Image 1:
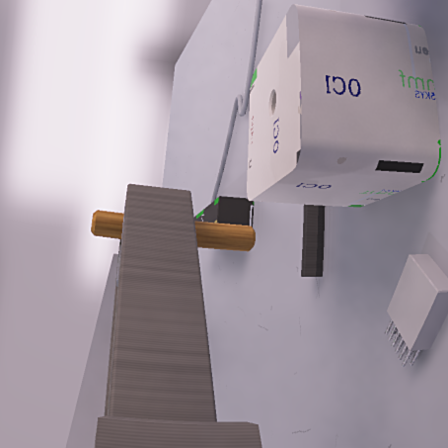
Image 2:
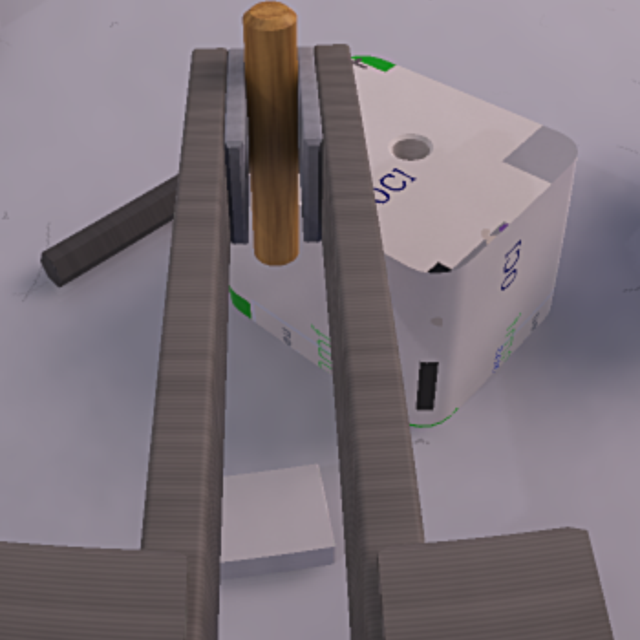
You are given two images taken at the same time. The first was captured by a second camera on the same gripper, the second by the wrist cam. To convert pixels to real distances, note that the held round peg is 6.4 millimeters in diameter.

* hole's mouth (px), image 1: (272, 103)
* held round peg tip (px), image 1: (252, 239)
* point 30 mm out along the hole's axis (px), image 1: (168, 91)
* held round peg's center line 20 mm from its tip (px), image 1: (173, 232)
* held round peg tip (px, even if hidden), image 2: (276, 255)
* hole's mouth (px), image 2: (410, 146)
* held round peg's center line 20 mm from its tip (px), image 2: (273, 144)
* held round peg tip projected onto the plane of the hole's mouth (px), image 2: (278, 284)
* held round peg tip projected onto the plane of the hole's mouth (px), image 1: (275, 240)
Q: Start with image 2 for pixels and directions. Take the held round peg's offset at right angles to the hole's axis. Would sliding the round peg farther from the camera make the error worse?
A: No
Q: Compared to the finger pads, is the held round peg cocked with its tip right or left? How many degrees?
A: 0.0°
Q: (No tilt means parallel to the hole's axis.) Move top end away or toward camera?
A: away
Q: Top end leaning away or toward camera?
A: toward
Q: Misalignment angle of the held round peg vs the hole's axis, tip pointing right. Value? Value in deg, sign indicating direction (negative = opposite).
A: -2.4
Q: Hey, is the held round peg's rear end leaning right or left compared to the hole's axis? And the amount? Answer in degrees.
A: 2.4° right
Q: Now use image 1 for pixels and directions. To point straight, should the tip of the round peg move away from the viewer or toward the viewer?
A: toward
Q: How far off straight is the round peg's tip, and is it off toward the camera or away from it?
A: 2.7°, away from the camera
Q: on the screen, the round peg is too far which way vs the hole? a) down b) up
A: a
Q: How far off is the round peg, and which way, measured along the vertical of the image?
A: 36 mm toward the bottom
